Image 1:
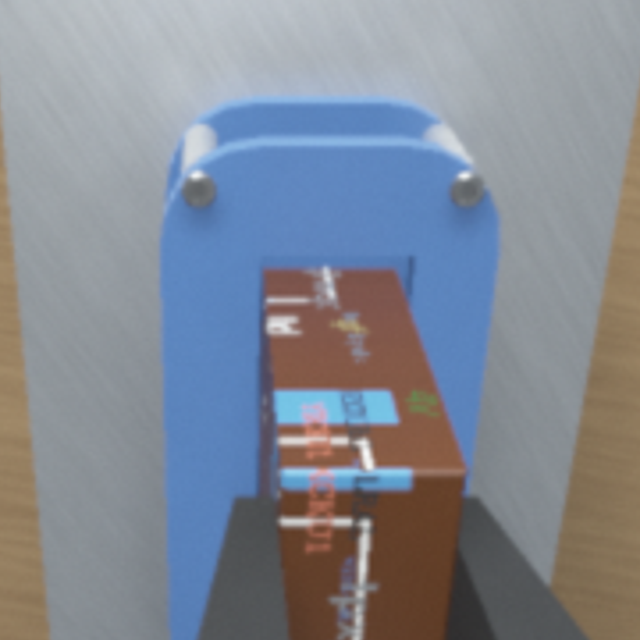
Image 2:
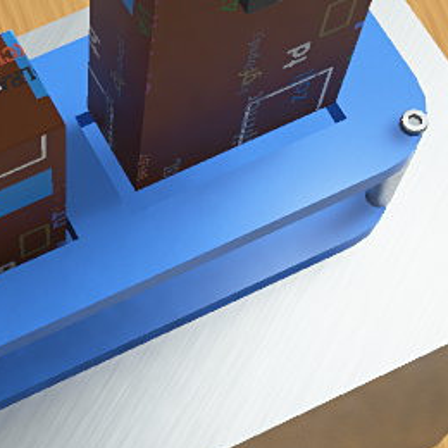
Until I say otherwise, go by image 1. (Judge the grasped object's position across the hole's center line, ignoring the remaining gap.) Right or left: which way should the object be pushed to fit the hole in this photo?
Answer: It should be pushed to the right.
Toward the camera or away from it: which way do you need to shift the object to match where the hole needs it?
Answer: Away
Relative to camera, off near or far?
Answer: Near
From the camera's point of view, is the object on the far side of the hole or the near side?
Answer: The near side
